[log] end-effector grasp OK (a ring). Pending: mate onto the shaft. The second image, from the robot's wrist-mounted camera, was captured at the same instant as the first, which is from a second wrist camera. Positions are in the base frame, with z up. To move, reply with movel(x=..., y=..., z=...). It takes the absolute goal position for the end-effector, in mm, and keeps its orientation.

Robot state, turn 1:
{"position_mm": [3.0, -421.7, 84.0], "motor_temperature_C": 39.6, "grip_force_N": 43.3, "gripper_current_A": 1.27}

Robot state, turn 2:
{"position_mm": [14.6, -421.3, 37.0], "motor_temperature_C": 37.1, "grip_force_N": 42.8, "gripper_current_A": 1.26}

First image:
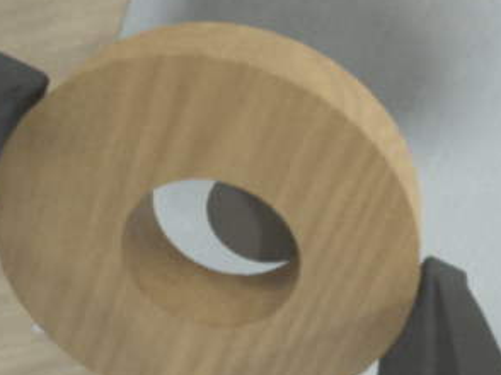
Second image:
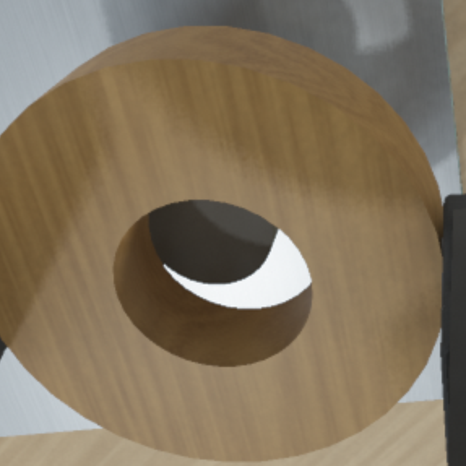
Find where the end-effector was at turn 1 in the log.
[3.0, -421.7, 84.0]
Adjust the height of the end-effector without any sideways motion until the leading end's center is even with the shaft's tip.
movel(x=14.6, y=-421.3, z=35.5)
